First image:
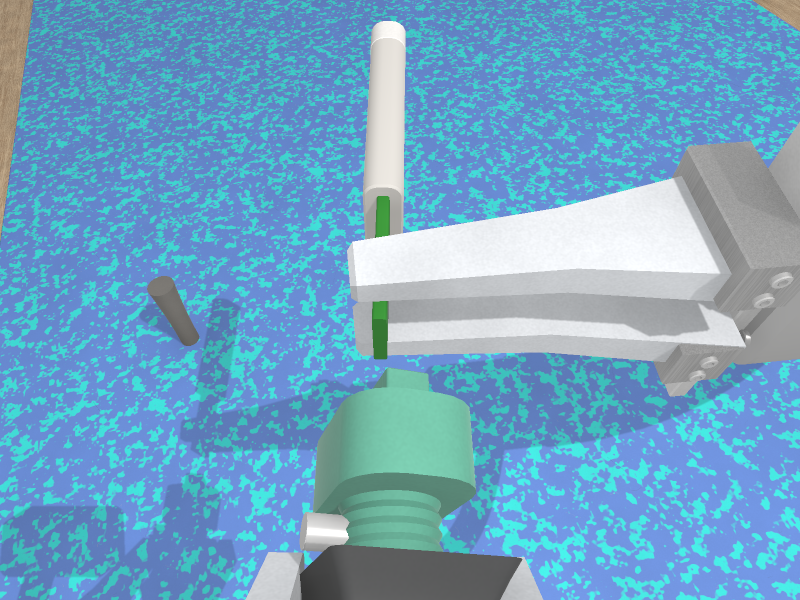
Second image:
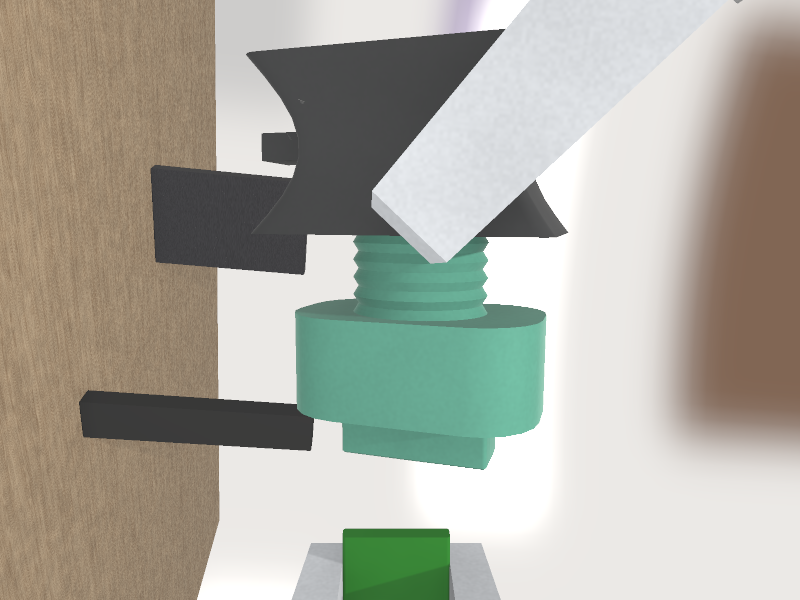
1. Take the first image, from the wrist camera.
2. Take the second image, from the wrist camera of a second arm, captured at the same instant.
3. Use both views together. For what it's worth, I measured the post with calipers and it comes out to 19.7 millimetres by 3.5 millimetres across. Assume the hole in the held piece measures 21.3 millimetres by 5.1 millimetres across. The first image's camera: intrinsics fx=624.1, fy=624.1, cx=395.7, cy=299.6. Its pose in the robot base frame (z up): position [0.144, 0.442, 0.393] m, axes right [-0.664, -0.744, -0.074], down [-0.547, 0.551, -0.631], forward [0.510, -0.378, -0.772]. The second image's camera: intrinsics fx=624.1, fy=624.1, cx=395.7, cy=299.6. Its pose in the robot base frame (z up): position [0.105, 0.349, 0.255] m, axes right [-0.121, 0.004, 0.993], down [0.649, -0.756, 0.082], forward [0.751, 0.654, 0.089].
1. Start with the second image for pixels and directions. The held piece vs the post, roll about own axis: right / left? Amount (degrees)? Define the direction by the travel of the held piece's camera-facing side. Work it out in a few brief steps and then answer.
Across its leading end, its midline runs from (351, 443) to (490, 460)
Matched to the post, that would run from (346, 451) to (491, 451)
So it's rolled about 18° left
So: left, 18°
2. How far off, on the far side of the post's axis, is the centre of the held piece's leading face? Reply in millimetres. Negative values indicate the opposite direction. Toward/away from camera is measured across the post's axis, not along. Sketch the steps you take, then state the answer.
The second image: leading end at (418, 451), post at (396, 532)
The first image: leading end at (389, 394), post at (379, 340)
Let g be the gap along the axis, d the offset away from the second image's camera, and s the offset to the right in the second image
s ≈ 4.0 mm
In the second image it looks 13.5 mm out along the axis: 0.89 g + 0.45 d - 0.01 s = 13.5
In the first image it looks 2.6 mm across the axis (right is positive): -1.0 d - 0.02 s = 2.6
Solving: g = 16.6 mm, d = -2.7 mm
So: -2.7
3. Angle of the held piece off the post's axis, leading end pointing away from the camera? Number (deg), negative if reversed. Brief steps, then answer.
If it were straight, the held piece would be seen about 70° from end-on
It's seen about 69° from end-on
Its rear end leans 70 - 69 = 1° towards the camera, so its leading end points away from the camera
So: 1
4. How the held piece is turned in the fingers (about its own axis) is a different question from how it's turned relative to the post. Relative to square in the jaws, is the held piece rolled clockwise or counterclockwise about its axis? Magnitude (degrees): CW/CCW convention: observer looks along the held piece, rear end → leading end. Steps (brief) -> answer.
Across its leading end, its midline runs from (351, 443) to (490, 460)
Square in the fingers, that would run from (346, 451) to (491, 451)
So it's rolled about 18° clockwise
So: clockwise, 18°
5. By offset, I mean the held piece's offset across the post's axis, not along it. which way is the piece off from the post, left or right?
right
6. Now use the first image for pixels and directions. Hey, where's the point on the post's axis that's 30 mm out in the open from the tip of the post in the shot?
(376, 458)
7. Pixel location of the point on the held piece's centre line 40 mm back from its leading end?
(389, 586)
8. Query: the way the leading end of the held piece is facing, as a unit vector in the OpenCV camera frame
[-0.01, -0.83, 0.56]
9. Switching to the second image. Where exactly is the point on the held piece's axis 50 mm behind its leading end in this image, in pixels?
(421, 163)
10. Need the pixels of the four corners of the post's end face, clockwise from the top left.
(343, 528), (448, 528), (450, 537), (341, 537)
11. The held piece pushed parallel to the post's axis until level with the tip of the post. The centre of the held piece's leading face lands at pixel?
(418, 540)
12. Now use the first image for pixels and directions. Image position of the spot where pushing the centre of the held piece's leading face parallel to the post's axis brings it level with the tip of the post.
(390, 332)
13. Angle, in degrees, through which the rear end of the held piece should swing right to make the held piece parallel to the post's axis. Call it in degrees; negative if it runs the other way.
-1
